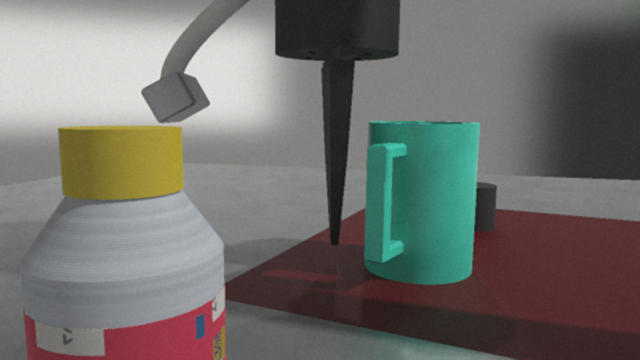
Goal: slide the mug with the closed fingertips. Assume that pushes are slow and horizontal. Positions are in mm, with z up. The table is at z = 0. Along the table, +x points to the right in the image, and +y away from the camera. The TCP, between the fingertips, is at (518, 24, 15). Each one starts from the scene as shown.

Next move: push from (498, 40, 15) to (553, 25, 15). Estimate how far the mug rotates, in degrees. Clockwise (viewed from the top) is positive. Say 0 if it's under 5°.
0

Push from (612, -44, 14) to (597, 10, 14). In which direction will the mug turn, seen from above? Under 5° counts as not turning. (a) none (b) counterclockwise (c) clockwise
b

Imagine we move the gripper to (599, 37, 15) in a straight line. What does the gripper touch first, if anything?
The mug

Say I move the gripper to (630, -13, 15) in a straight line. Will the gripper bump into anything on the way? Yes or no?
Yes
